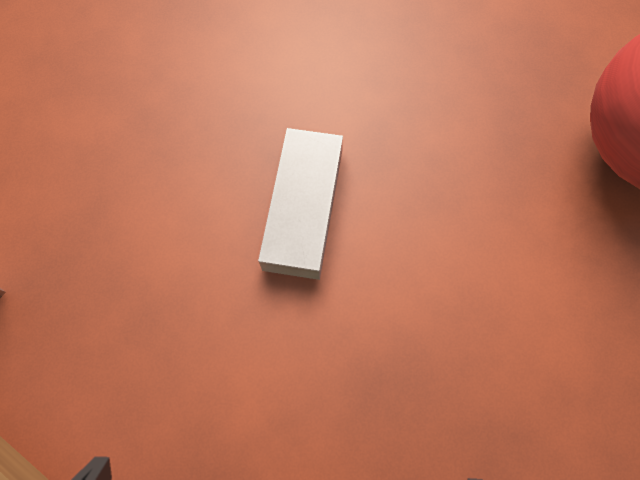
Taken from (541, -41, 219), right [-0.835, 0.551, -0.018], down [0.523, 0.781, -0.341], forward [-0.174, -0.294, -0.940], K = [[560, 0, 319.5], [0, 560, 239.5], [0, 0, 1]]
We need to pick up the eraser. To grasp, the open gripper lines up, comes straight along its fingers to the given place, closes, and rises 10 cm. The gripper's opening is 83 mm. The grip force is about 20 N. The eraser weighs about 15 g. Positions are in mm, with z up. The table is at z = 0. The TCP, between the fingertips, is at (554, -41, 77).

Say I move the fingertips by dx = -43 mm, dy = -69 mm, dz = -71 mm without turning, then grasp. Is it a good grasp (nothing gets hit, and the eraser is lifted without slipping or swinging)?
Yes.

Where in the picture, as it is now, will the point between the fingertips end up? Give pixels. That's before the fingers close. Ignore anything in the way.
(296, 248)

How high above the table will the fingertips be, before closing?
6 mm
